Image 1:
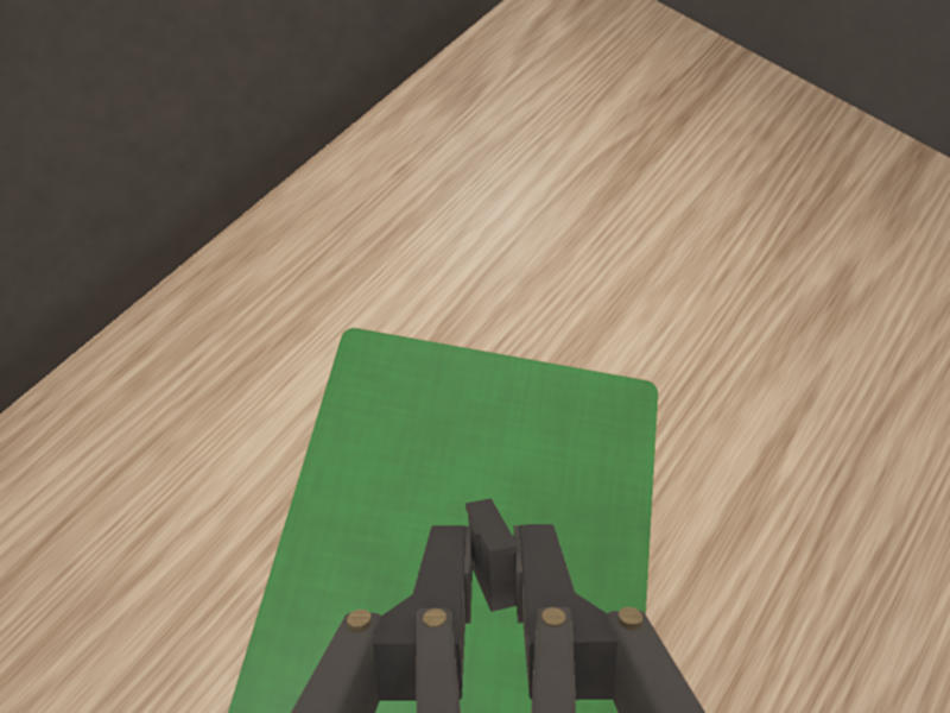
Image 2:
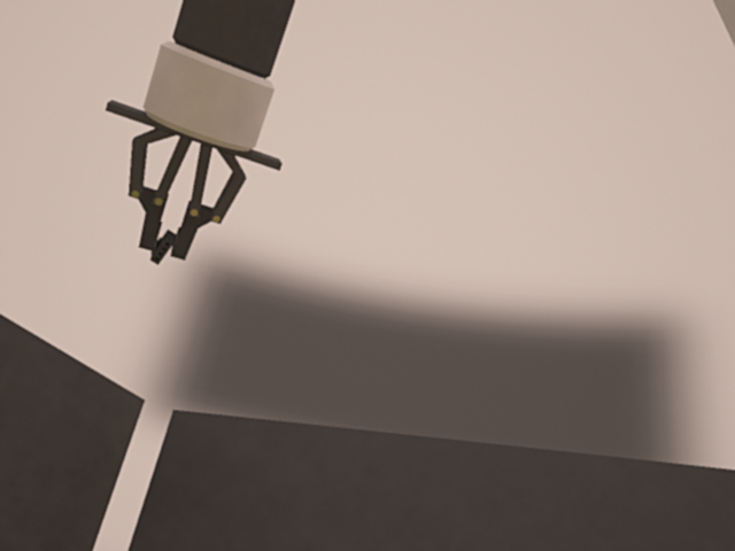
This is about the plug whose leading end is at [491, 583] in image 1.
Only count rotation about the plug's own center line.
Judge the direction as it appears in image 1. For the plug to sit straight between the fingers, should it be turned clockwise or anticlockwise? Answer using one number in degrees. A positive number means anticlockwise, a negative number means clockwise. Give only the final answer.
-17

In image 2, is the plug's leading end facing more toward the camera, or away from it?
Toward

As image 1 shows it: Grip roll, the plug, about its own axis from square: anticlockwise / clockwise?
Anticlockwise
